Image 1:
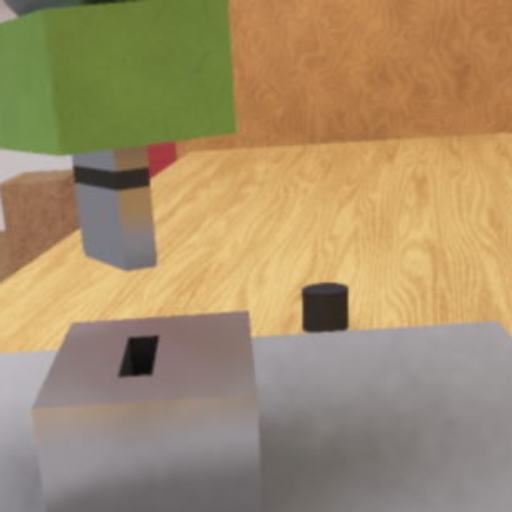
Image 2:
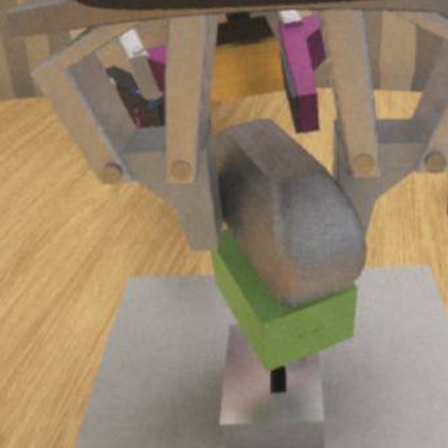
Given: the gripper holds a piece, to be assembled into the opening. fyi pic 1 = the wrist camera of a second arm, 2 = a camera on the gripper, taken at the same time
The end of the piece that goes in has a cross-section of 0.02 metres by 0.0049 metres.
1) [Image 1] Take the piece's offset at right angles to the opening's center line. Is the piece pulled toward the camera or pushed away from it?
pushed

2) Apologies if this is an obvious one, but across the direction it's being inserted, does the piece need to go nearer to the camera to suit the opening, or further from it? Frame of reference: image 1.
nearer

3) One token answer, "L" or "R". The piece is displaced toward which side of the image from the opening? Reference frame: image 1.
L

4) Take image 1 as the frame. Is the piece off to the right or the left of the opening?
It's off to the left.

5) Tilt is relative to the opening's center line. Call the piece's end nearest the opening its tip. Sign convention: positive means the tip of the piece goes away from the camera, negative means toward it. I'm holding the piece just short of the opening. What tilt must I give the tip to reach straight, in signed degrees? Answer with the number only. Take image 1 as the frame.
3
